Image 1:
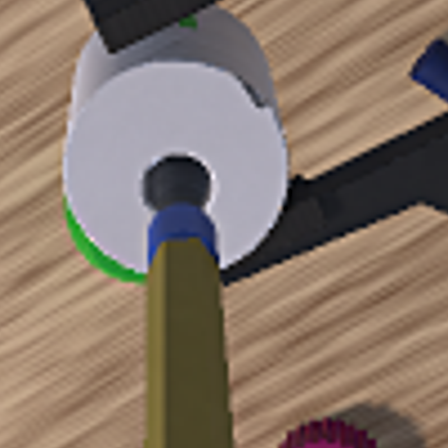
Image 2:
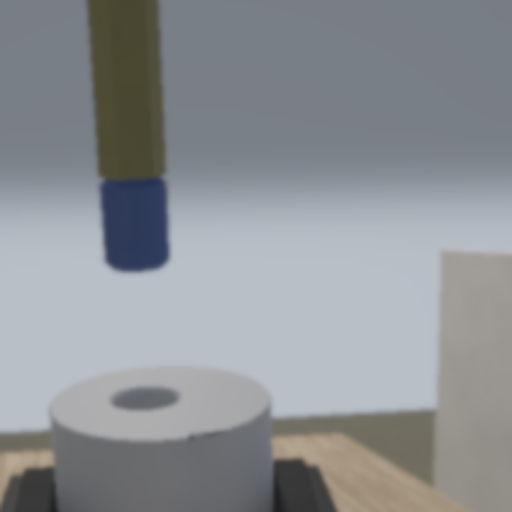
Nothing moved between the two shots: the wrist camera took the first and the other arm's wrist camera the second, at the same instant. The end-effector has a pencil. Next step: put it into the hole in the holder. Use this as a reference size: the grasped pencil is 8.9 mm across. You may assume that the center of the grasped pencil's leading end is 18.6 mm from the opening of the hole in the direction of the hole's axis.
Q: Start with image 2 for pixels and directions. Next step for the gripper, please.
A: It's lined up and straight, so slide it straight in.
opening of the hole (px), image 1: (178, 188)
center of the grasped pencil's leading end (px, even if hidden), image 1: (181, 234)
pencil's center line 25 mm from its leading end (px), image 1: (184, 309)
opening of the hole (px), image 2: (144, 398)
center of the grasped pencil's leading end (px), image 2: (137, 267)
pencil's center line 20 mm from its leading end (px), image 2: (129, 112)
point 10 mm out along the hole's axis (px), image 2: (140, 329)
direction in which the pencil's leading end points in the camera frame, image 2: [0.04, 0.94, 0.33]
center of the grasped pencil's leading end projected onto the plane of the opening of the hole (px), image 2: (145, 398)
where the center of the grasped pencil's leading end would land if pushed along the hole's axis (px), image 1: (179, 187)
